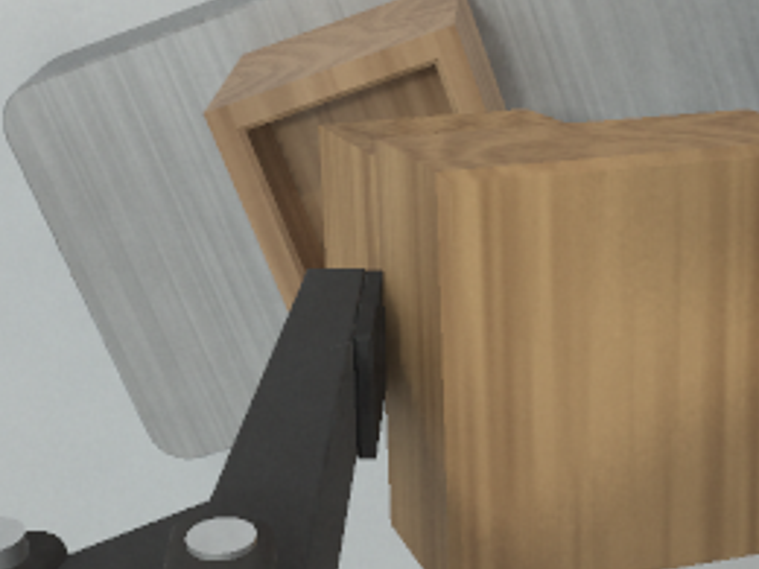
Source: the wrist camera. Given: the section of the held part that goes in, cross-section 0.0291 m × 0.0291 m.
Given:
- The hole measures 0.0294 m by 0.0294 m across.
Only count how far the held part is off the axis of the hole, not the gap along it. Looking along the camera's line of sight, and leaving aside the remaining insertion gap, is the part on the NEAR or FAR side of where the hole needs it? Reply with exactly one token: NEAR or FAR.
NEAR

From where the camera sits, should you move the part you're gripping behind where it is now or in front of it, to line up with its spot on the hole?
Behind

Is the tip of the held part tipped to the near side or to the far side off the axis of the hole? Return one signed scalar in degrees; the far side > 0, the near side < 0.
11

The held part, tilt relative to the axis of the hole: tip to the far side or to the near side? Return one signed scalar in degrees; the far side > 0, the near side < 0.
11

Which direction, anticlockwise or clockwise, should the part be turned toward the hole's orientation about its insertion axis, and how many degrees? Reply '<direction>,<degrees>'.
anticlockwise,19

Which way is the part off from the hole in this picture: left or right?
right

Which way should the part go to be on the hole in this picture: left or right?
left

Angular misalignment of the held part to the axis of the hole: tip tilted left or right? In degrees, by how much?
left, 18°

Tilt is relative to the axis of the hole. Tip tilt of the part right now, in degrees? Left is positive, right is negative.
+18°

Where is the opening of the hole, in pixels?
(375, 191)

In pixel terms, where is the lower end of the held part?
(428, 223)

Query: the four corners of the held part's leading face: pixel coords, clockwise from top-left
(318, 124), (526, 108), (530, 314), (329, 337)

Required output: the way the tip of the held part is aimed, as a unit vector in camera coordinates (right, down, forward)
[-0.30, -0.23, 0.93]

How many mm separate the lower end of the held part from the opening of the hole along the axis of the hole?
16 mm

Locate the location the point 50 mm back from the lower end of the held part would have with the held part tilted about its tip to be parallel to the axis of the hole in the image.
(411, 378)

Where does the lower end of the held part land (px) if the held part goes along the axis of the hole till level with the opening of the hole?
(431, 187)
